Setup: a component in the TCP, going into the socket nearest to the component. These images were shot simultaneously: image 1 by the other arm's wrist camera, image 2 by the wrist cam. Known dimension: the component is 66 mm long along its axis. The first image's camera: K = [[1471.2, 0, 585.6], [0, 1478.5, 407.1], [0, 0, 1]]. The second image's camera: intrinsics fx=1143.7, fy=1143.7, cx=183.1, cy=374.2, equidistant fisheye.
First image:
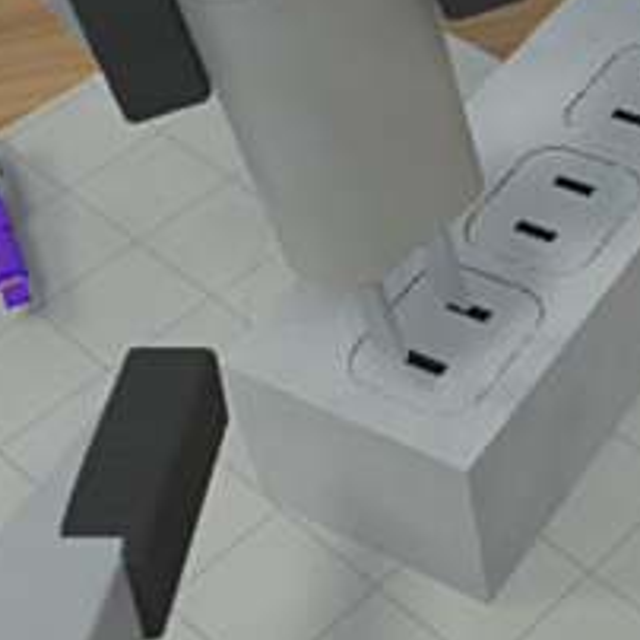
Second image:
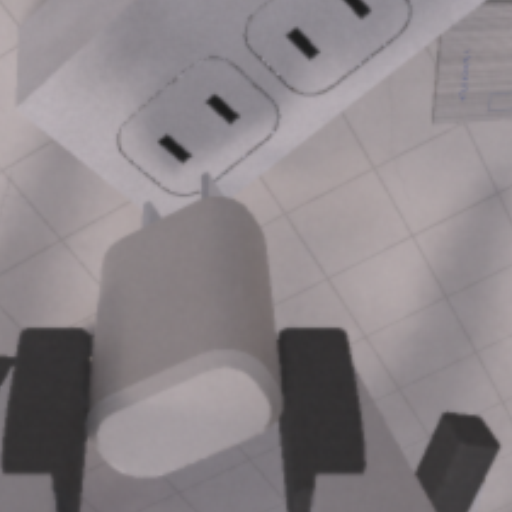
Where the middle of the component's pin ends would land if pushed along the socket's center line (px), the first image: (433, 381)
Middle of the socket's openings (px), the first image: (447, 336)
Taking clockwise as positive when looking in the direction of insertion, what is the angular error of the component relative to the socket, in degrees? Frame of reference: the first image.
12.9°
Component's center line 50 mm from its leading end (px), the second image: (183, 358)
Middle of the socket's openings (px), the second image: (198, 129)
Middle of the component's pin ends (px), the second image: (183, 199)
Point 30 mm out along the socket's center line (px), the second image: (218, 217)
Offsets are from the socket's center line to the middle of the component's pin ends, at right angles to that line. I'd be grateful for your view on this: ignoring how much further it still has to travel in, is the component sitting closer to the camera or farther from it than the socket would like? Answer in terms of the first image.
closer
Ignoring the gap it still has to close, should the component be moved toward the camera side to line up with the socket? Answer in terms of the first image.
No
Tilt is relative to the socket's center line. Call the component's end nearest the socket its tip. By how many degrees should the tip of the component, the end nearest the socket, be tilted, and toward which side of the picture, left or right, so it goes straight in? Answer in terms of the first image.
6.6° to the left
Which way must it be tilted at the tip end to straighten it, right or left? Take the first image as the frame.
left
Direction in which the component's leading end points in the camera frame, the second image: [0.00, -0.62, 0.78]
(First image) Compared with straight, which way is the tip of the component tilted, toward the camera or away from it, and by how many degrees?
Toward the camera, 4.5°
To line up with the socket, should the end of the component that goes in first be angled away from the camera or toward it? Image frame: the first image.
away
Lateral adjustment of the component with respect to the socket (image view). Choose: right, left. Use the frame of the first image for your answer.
Right
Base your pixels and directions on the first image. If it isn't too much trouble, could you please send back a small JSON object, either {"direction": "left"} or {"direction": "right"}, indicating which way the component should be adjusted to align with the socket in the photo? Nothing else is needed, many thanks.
{"direction": "right"}
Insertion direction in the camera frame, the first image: [0.04, 0.65, 0.76]
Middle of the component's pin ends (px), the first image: (423, 327)
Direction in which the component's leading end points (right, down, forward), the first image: [0.17, 0.68, 0.71]
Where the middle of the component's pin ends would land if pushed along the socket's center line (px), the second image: (177, 166)
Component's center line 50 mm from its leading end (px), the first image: (321, 31)
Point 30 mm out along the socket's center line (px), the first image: (422, 189)
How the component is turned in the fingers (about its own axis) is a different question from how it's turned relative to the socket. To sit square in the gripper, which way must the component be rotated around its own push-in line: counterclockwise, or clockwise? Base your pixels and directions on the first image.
It must be rotated clockwise, by 29.9 degrees.
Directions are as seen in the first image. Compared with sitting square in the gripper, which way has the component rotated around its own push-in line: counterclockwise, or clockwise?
It has rotated counterclockwise, by 29.9 degrees.
